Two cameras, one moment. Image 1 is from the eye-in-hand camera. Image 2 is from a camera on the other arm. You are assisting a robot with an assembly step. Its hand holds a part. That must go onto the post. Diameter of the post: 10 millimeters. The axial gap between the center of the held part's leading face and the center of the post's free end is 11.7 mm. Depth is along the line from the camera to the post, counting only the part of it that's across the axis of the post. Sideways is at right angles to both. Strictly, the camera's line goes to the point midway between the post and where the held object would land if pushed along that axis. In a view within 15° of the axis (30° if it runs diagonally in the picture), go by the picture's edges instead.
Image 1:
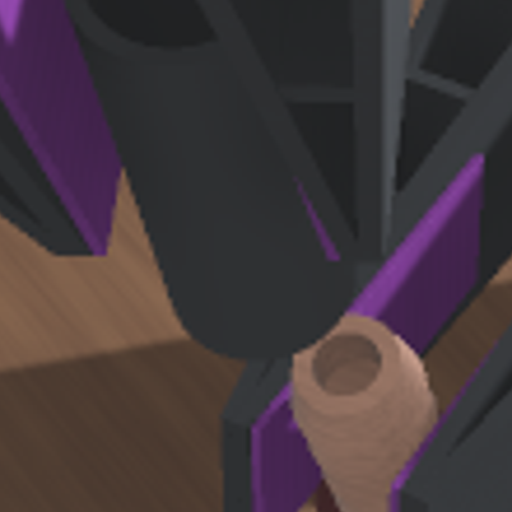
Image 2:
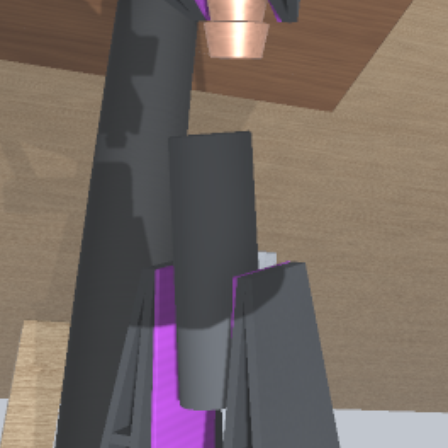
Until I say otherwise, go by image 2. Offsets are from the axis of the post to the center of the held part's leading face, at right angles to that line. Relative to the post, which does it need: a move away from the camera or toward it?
toward
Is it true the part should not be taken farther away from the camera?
Yes
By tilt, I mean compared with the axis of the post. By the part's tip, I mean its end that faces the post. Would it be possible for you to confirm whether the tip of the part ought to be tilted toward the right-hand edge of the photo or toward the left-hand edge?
It ought to be tilted toward the right-hand edge.
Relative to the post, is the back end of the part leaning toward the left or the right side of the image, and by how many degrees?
Toward the right side, 4 degrees
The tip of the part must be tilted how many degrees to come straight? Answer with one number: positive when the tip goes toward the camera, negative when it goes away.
+3°
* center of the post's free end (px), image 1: [346, 364]
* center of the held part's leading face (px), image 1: [263, 277]
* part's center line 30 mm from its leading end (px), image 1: [202, 55]
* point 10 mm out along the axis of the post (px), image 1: [320, 305]
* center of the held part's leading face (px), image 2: [210, 133]
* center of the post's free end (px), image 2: [236, 58]
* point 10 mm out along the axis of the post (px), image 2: [234, 122]
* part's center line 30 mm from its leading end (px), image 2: [219, 331]
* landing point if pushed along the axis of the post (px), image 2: [211, 57]
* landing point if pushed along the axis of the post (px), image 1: [296, 348]
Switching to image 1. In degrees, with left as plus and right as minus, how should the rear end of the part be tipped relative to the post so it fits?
+4°
